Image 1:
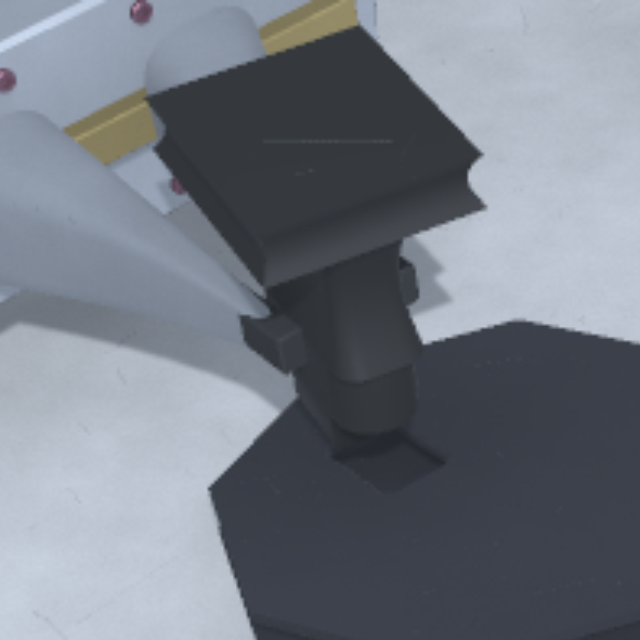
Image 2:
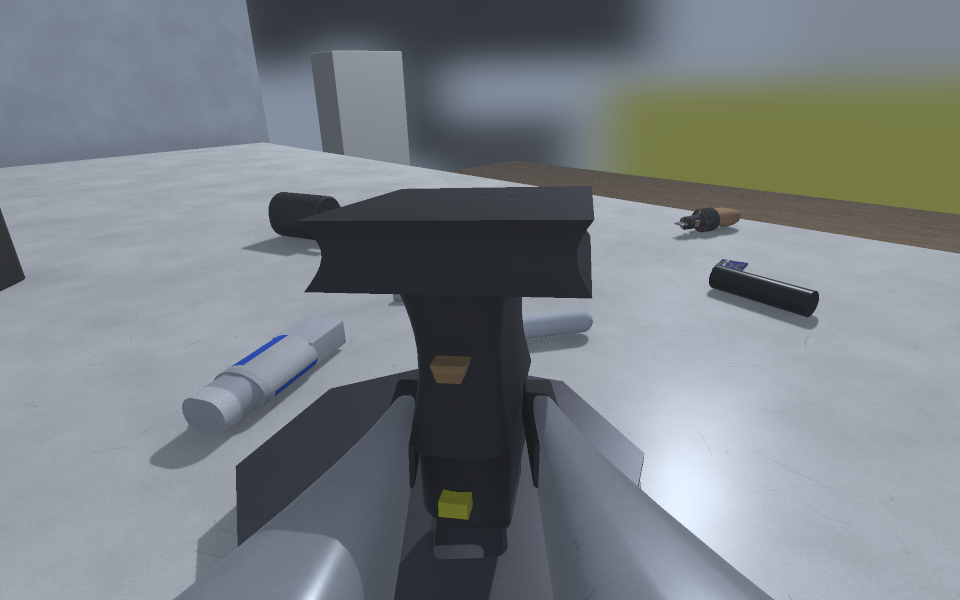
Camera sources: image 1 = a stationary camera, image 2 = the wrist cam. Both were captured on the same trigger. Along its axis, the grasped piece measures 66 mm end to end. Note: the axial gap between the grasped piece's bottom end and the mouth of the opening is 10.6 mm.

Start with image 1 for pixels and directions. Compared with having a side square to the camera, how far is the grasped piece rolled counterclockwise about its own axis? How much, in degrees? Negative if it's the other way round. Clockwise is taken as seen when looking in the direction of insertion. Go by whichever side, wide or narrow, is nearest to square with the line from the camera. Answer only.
20
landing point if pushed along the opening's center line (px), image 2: [483, 532]
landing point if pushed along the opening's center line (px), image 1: [358, 451]
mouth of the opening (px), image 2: [468, 517]
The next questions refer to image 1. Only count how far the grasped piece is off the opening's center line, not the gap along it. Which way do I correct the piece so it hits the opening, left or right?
right
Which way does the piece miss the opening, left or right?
left
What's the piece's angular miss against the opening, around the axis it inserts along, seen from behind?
11 degrees clockwise
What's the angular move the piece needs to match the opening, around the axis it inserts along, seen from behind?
11 degrees counterclockwise
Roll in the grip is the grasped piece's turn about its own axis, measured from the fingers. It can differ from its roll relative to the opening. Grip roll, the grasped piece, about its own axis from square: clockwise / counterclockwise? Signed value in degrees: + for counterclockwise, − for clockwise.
-11
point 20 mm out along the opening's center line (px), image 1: [370, 370]
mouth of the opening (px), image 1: [386, 453]
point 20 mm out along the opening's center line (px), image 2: [465, 448]
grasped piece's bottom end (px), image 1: [350, 408]
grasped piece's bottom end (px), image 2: [482, 496]
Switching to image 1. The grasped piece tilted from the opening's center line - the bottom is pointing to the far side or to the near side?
far side
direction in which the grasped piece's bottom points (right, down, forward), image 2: [0.03, 0.96, 0.28]
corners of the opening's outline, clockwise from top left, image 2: [438, 486], [499, 484], [504, 554], [432, 556]
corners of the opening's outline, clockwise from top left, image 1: [323, 448], [385, 414], [451, 457], [388, 493]
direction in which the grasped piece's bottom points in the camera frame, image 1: [0.07, 0.69, 0.73]
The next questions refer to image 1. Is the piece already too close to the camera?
No
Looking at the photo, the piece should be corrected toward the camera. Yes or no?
Yes
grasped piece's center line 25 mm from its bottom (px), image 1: [335, 306]
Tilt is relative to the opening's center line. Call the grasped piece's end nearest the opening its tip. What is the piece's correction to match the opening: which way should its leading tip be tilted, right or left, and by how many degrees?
Right, 3 degrees
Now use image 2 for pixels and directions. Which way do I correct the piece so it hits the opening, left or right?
left
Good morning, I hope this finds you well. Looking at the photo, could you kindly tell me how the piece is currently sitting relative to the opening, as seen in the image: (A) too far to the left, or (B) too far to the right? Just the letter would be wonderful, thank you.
B
